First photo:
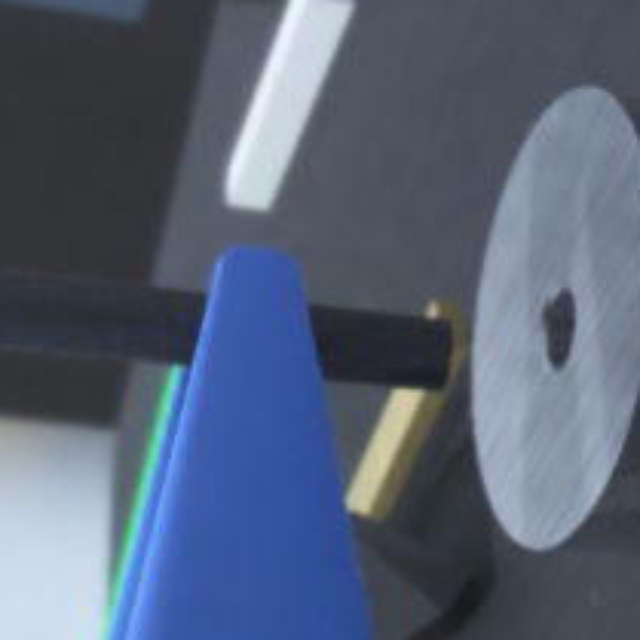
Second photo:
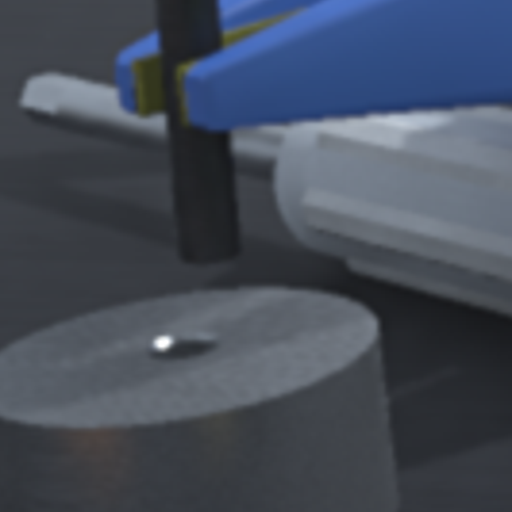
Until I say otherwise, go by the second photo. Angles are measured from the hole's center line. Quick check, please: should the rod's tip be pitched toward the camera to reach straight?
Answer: Yes
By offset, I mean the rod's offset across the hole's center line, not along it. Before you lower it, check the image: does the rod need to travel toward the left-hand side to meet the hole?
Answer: Yes
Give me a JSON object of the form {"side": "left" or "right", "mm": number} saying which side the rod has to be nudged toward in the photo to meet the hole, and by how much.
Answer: {"side": "left", "mm": 3.5}
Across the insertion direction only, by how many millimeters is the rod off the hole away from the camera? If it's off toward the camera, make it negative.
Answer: -1.1 mm
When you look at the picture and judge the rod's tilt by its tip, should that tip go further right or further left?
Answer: The tip should go further right.
